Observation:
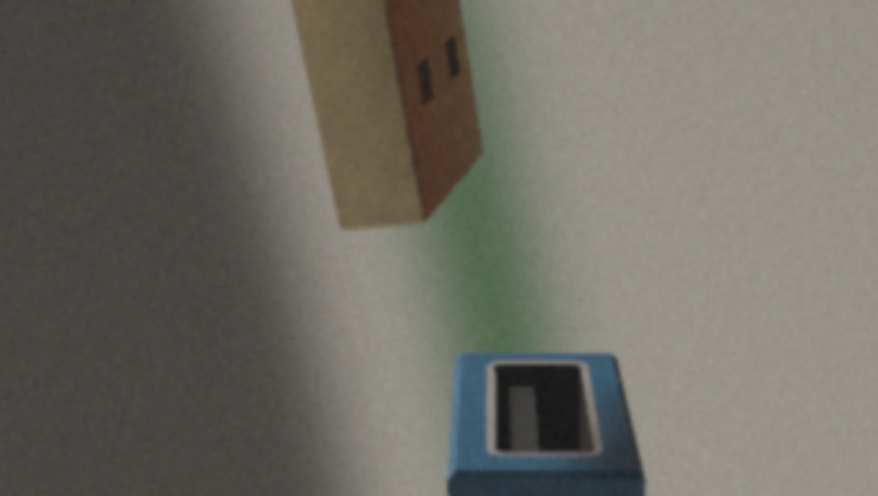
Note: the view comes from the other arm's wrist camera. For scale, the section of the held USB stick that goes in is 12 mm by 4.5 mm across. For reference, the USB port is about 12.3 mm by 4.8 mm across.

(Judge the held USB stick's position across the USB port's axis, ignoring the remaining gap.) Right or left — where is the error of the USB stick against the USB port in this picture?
Left
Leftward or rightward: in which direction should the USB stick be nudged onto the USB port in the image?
Rightward
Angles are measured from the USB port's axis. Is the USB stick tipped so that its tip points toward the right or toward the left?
Its tip points toward the right.
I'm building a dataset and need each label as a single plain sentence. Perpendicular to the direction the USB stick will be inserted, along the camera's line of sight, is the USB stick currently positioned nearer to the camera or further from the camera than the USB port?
It is positioned further from the camera.
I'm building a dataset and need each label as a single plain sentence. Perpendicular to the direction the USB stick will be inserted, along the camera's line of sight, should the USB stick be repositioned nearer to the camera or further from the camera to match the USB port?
It should be repositioned nearer to the camera.
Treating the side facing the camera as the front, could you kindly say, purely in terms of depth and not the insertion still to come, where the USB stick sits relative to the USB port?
Behind it
